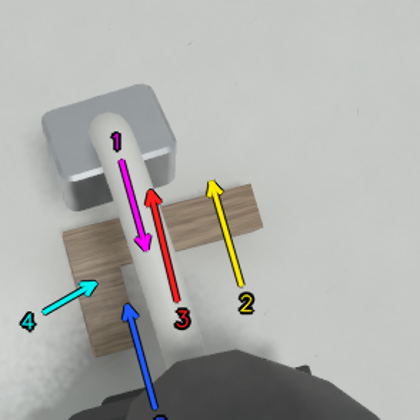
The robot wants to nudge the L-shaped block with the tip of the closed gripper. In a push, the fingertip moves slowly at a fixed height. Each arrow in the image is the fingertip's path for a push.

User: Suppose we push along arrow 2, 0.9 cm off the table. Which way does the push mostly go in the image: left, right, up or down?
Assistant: up

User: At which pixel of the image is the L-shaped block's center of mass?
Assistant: (144, 255)

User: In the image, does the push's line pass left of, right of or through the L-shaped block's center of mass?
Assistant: Right of it

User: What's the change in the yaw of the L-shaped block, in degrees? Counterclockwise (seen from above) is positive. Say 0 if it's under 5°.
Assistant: 31
